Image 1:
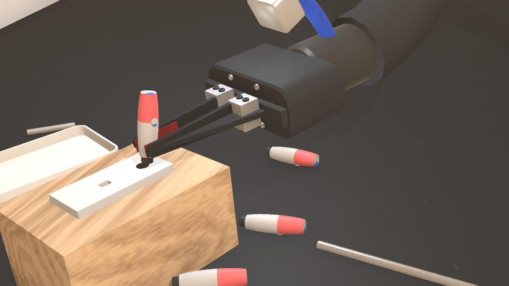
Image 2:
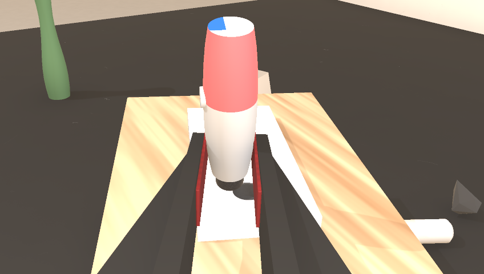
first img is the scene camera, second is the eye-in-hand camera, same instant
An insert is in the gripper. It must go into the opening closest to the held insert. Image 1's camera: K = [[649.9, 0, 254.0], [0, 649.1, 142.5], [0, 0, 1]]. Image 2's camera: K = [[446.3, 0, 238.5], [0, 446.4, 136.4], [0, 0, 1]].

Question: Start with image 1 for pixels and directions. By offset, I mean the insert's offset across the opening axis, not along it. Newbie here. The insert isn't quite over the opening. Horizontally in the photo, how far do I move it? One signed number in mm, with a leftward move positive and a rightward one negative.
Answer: +4 mm

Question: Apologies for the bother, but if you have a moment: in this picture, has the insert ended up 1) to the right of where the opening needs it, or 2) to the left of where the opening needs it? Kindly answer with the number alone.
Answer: 1

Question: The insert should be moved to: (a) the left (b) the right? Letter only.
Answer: a

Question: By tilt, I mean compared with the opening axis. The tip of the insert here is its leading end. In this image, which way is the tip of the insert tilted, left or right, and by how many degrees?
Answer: Left, 10 degrees

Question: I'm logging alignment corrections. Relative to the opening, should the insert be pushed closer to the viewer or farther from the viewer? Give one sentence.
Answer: It should be pushed farther from the viewer.

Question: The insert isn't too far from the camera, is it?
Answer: No, it isn't.

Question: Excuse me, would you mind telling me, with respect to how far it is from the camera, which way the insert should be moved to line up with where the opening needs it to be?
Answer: Farther from the camera

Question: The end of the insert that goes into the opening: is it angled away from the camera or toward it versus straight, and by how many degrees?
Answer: Toward the camera, 4°
